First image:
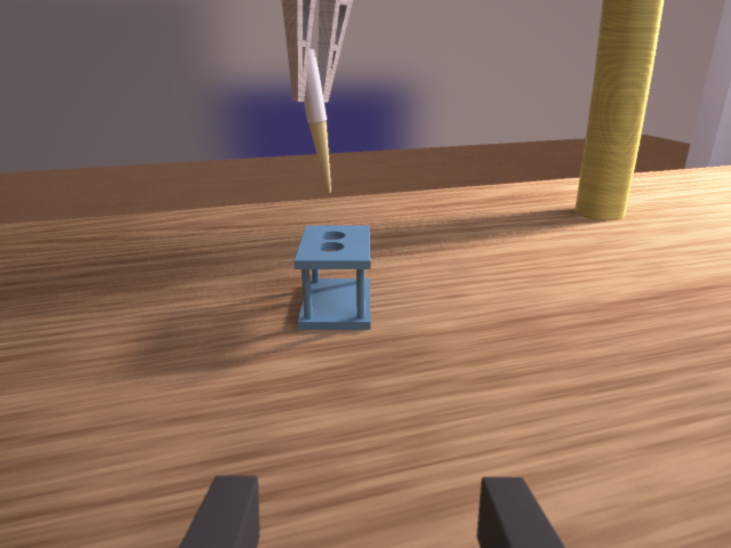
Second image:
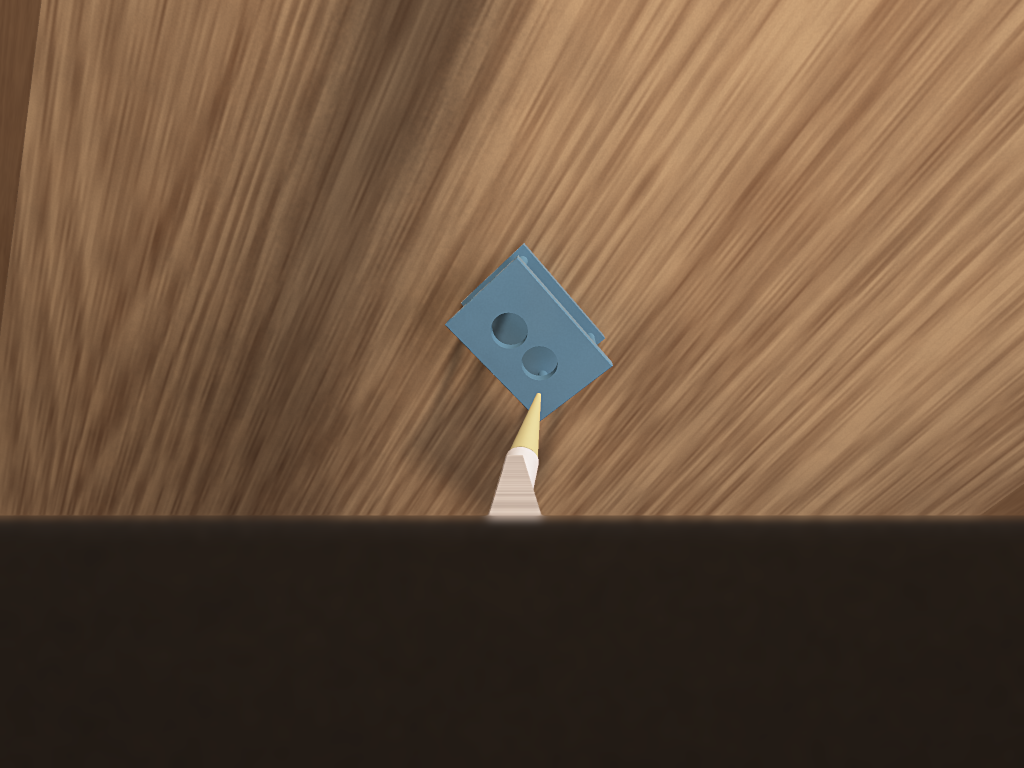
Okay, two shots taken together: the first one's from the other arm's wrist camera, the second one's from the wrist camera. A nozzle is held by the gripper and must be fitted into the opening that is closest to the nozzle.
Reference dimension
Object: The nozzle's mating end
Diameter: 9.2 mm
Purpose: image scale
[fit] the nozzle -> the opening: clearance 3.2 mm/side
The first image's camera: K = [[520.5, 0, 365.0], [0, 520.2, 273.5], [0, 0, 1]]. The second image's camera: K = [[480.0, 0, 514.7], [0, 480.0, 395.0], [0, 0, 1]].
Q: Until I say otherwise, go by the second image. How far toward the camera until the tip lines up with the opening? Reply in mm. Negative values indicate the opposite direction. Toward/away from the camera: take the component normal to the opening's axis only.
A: 0.0

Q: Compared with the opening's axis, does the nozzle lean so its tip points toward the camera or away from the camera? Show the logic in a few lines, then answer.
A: If it were straight, the nozzle would be seen about 25° from end-on
It's seen about 31° from end-on
Its rear end leans 31 - 25 = 6° away from the camera, so its tip points toward the camera
Answer: Toward
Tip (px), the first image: (329, 192)
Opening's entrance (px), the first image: (330, 246)
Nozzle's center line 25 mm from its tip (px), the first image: (321, 147)
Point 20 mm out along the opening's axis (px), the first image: (329, 213)
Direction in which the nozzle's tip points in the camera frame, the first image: [0.14, 0.90, 0.41]
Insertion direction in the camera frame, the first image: [0.01, 0.91, 0.40]
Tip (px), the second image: (538, 395)
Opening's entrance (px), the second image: (539, 363)
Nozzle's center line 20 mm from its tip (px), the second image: (530, 425)
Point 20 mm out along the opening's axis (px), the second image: (537, 381)
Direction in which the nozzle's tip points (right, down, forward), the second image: [0.17, -0.50, 0.85]
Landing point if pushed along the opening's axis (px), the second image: (541, 363)
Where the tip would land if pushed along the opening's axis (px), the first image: (331, 247)
